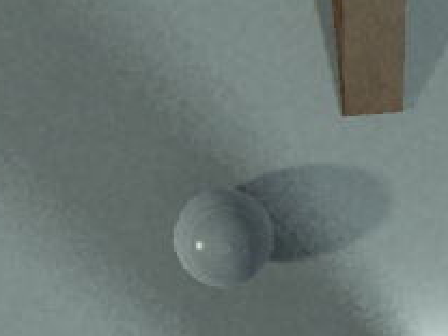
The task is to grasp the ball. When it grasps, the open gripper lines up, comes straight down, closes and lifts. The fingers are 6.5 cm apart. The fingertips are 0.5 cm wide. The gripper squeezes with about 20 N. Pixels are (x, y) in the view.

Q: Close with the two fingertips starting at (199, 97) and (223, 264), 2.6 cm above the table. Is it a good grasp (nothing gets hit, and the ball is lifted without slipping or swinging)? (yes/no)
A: no
